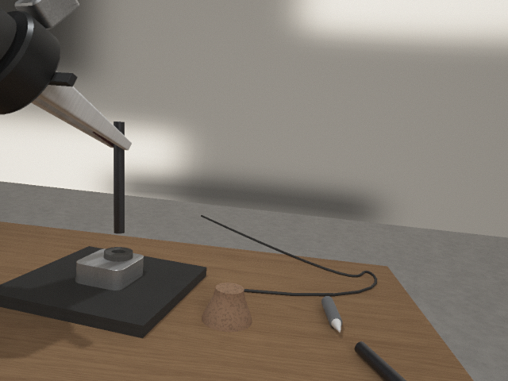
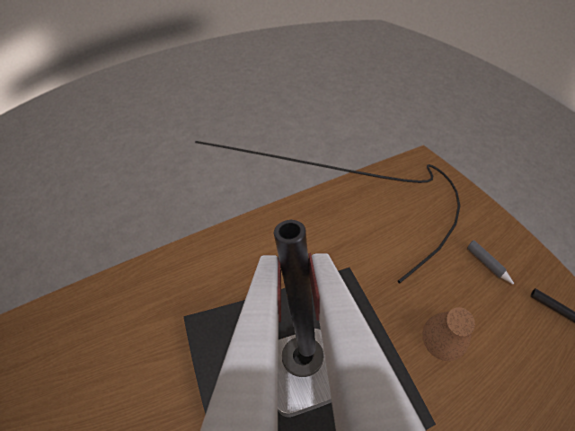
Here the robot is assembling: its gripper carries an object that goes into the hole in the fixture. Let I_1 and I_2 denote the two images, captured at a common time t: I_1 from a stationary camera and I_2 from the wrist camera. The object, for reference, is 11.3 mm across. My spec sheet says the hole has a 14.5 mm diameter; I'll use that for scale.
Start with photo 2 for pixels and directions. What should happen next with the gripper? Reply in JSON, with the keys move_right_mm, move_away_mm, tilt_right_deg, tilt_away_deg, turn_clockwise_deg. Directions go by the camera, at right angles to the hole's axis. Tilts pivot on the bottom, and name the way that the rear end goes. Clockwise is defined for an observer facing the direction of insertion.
{"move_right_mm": -2.5, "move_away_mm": 2.2, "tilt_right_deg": 5, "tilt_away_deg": 0, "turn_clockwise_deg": 0}
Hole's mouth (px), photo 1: (118, 250)
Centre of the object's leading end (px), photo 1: (119, 232)
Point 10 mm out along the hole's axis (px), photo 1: (119, 242)
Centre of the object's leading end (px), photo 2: (307, 348)
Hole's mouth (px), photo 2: (302, 355)
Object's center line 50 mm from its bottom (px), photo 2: (302, 315)
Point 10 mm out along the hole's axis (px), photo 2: (303, 350)
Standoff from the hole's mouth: 21.3 mm
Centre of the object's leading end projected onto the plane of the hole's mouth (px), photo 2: (306, 358)
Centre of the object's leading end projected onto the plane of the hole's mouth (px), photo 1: (118, 251)
